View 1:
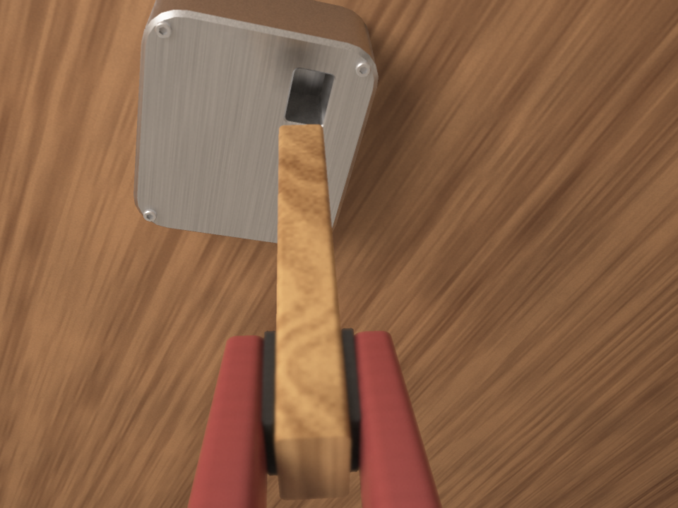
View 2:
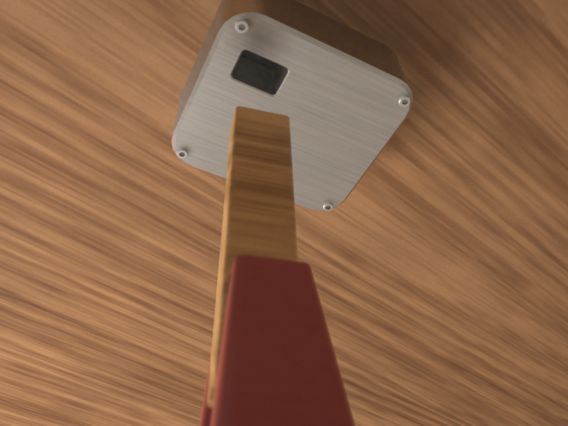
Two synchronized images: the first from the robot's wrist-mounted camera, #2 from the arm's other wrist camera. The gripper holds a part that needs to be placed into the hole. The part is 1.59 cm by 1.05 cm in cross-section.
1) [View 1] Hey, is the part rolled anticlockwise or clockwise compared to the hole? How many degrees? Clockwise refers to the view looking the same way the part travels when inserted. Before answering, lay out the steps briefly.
Across its tip, its midline runs from x=280, y=154 to x=323, y=153
Matched to the hole, that would run from x=280, y=150 to x=322, y=157
So it's rolled about 13° anticlockwise
So: Anticlockwise, 13 degrees

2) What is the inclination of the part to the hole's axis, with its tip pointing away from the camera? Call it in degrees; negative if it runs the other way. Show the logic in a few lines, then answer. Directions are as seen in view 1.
Tip at x=301, y=153
50 mm back along its center line: x=307, y=294
If it were straight, that would be at x=306, y=297
The difference has a component of 3.6 px nearer to the camera
At about 3.78 px/mm, that's 3.6 / 3.78 = 1.0 mm
Its tail end leans asin(1.0 / 50) = 1° that way, so its tip points further from the camera
So: +1
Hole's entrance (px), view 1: x=309, y=99
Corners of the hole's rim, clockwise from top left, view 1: x=295, y=68, x=335, y=76, x=322, y=127, x=284, y=121
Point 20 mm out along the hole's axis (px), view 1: x=311, y=137
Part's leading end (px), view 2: x=259, y=126
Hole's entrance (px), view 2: x=259, y=73
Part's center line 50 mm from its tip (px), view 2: x=257, y=247
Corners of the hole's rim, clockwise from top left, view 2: x=243, y=49, x=289, y=69, x=274, y=96, x=230, y=77
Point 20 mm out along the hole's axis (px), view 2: x=260, y=106
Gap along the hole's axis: 27.1 mm
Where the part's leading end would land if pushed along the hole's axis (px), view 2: x=258, y=80
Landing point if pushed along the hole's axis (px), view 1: x=300, y=99

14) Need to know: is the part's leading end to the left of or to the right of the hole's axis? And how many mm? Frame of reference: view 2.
Left, 0.4 mm

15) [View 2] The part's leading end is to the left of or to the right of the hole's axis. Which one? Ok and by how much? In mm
Left, 0.4 mm
